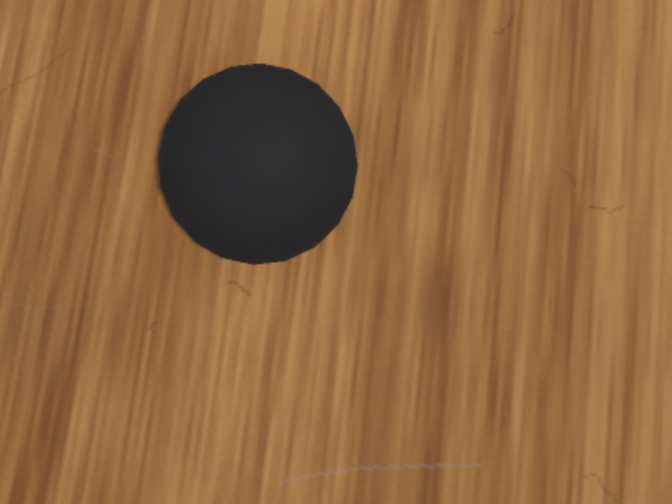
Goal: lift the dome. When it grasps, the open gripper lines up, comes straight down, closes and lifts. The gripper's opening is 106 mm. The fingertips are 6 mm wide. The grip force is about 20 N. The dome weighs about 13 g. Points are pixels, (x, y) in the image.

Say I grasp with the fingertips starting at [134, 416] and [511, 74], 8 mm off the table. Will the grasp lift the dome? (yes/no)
no
